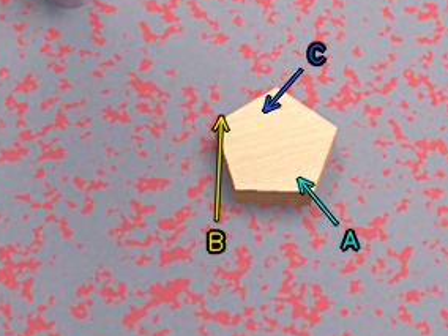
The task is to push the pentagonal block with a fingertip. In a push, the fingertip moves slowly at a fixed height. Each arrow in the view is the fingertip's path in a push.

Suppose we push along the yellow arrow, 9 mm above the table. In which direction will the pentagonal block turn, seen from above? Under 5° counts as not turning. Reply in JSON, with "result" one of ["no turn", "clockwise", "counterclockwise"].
{"result": "clockwise"}
